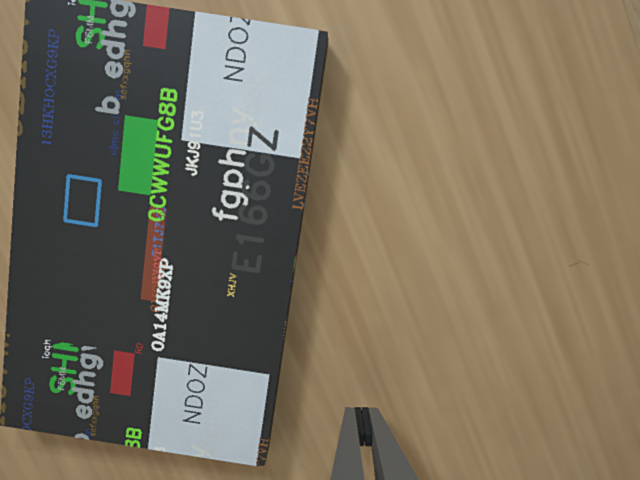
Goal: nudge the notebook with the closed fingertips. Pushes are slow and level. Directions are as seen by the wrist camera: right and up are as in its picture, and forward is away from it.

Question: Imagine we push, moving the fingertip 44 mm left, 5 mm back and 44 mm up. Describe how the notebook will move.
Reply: It slides along with almost no turn.

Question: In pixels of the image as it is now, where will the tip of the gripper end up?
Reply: [219, 273]

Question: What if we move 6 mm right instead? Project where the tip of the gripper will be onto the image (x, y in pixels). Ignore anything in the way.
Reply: [381, 412]

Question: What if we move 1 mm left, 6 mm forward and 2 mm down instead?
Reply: [354, 410]
